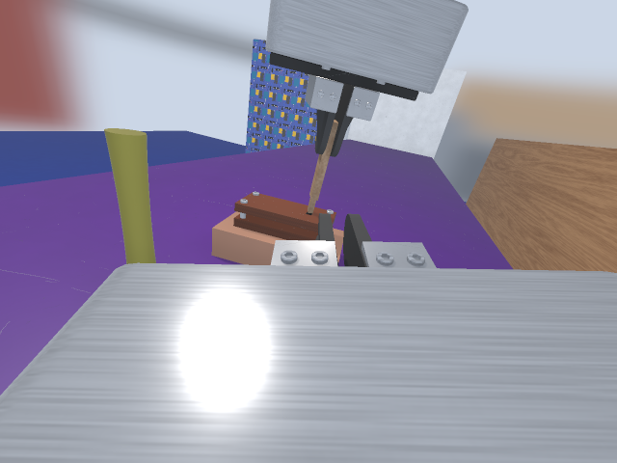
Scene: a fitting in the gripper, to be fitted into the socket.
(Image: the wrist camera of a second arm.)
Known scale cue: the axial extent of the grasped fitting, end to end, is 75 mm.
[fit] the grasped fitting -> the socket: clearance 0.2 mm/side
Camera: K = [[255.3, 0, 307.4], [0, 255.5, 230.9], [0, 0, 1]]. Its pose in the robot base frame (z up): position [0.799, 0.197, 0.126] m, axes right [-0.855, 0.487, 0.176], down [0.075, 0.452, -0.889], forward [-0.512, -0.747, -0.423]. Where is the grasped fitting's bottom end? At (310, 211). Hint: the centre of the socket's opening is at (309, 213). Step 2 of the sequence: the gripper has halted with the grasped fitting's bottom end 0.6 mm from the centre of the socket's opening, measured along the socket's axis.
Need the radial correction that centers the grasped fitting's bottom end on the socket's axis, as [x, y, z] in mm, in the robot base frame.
[2.0, 2.6, 0.0]
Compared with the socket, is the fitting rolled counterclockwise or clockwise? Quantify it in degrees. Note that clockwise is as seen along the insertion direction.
Unclear from this view: somewhere between 3° clockwise and 64° counterclockwise. A closer look or another angle would help.
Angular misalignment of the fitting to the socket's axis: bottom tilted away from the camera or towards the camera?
away
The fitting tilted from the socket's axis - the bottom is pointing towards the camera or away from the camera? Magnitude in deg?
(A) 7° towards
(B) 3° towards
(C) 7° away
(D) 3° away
C
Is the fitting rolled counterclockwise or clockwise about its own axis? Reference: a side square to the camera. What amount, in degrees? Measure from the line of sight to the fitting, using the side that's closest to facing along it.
Hard to tell from this view: somewhere between 5° counterclockwise and 72° counterclockwise. A closer look or another angle would help.
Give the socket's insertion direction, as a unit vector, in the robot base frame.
[0.00, 0.00, -1.00]
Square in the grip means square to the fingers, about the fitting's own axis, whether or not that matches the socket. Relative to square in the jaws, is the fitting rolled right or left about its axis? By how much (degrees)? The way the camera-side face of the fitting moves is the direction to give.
Unclear from this view: probably between 32° left and 35° right. A closer look or another angle would help.
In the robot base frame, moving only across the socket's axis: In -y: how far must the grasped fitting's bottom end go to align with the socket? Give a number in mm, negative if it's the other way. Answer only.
-2.6
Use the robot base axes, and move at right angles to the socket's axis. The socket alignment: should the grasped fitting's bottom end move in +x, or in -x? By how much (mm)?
+x, 2.0 mm
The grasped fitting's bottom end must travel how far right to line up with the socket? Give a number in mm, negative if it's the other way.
-0.2
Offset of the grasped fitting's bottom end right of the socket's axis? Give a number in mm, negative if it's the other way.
+0.2
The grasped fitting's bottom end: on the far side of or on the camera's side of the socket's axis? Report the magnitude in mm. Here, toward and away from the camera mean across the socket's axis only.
Unclear from this view: somewhere between 1.0 mm to the camera's side and 9.0 mm to the far side. I'd look again from closer, or from another side.
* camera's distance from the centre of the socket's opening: 21.8 cm
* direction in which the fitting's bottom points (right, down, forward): [-0.22, 0.82, 0.53]
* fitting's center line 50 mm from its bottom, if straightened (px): (321, 152)
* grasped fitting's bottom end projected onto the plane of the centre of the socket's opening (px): (309, 212)
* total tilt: 8°
